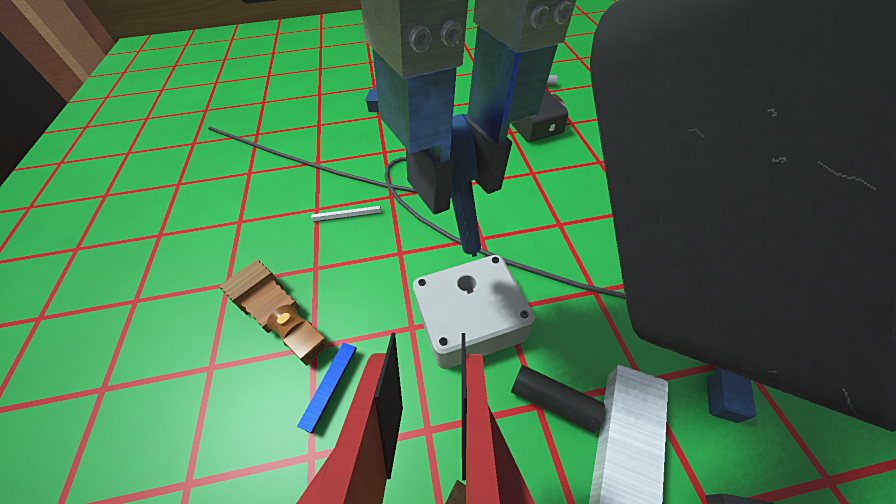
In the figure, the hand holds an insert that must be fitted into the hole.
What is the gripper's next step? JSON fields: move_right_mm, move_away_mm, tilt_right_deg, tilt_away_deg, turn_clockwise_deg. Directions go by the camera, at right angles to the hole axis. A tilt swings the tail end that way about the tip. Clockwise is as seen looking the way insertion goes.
{"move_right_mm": -2.1, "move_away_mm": -0.7, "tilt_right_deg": 7, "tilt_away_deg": 1, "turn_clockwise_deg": -7}
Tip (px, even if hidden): (471, 247)
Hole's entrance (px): (467, 282)
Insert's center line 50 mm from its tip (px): (457, 167)
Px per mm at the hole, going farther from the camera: 1.5
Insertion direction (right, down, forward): [0.04, 0.58, 0.81]
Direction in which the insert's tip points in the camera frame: [0.17, 0.57, 0.81]
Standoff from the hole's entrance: 30.9 mm
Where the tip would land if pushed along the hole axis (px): (470, 281)
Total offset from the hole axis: 2.2 mm
